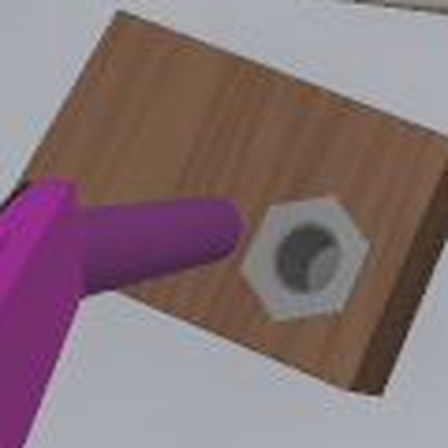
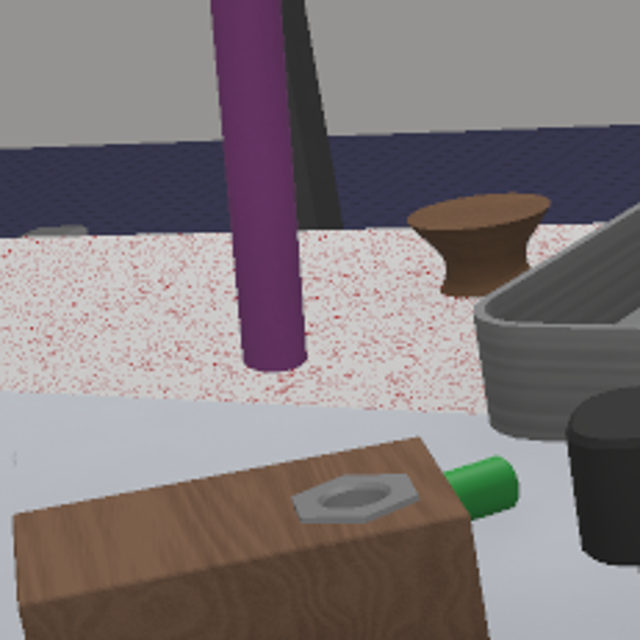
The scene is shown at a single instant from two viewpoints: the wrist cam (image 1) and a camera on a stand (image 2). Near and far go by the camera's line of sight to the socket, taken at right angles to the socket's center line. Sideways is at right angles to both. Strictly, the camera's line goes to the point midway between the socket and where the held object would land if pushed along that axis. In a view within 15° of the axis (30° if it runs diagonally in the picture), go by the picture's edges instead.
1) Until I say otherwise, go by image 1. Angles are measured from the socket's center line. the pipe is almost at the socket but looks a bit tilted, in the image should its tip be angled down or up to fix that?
its tip should be angled down.
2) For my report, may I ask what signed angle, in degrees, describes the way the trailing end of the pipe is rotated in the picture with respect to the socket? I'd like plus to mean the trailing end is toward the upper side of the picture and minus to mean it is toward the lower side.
-10°
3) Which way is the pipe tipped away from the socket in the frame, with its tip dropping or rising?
rising
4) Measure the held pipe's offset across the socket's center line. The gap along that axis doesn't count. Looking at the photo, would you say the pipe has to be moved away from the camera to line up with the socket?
No
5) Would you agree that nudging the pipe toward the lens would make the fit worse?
No
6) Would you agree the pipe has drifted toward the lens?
No
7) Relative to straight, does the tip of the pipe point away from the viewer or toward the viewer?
away
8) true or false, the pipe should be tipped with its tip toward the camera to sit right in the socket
true
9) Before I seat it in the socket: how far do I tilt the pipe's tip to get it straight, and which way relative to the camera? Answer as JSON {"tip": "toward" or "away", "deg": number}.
{"tip": "toward", "deg": 6}
